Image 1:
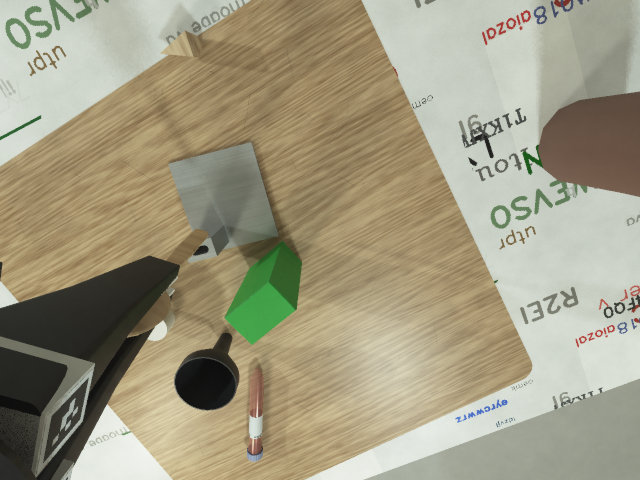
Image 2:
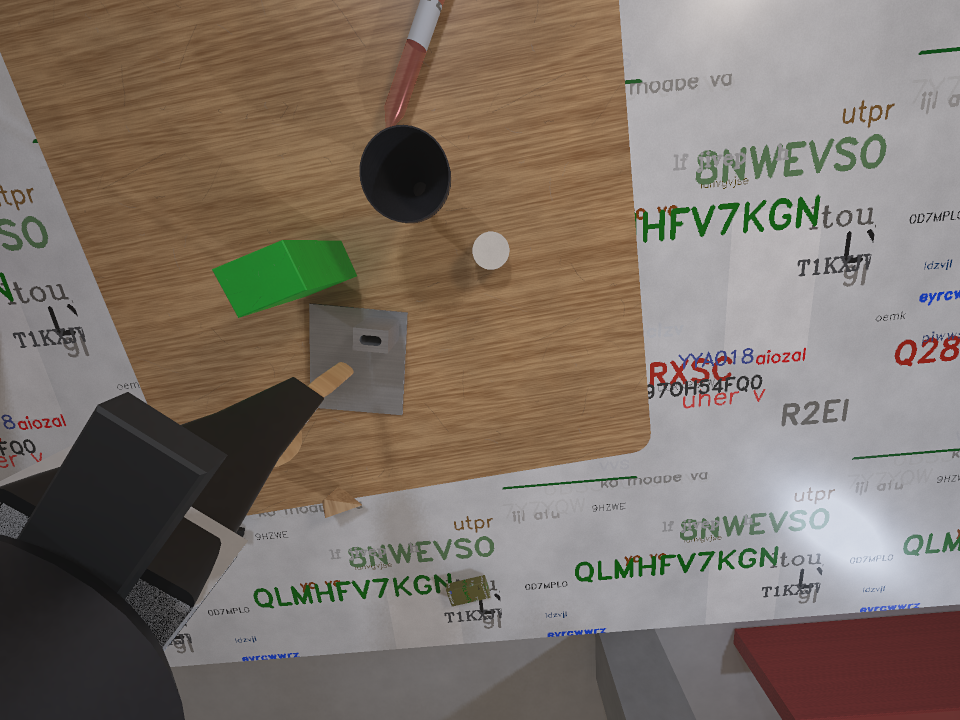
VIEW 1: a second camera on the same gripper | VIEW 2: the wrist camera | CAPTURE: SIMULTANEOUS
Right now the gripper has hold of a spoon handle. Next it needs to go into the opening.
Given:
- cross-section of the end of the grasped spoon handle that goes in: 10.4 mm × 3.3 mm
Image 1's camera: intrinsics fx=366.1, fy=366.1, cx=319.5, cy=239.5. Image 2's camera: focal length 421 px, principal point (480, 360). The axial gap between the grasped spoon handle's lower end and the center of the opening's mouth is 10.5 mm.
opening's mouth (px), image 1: (199, 250)
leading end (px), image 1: (202, 231)
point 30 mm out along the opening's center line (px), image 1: (185, 264)
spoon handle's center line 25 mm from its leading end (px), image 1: (191, 243)
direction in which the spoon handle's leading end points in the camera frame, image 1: [-0.03, -0.32, 0.95]
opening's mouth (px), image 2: (370, 340)
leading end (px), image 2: (347, 366)
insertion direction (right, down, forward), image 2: [-0.01, -0.27, 0.96]
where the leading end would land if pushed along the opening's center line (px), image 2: (352, 362)
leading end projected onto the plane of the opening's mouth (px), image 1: (207, 227)
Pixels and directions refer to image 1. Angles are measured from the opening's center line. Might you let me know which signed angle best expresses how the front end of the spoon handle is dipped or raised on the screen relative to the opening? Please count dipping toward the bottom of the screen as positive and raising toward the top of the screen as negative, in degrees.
-3°
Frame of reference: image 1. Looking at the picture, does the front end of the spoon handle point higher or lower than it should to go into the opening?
higher
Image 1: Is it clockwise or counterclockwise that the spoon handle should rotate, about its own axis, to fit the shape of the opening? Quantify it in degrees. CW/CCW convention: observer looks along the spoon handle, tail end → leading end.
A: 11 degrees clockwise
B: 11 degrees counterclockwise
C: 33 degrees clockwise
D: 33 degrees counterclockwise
D
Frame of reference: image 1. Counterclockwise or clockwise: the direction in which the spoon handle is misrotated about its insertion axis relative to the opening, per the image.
clockwise
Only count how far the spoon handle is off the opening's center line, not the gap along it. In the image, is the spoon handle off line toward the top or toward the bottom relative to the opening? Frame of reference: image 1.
Toward the top
